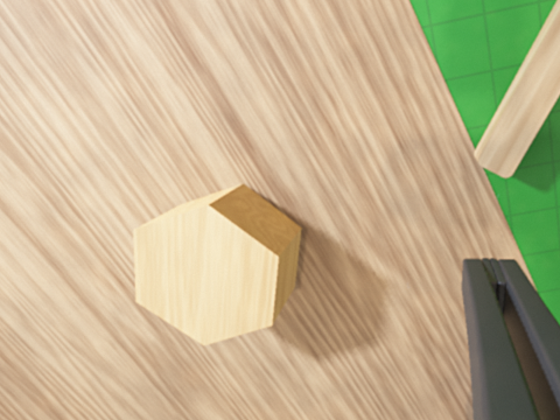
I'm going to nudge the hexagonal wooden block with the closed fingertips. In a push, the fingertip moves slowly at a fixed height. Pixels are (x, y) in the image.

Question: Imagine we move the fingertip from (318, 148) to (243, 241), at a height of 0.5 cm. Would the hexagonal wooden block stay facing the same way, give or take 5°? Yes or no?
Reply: Yes
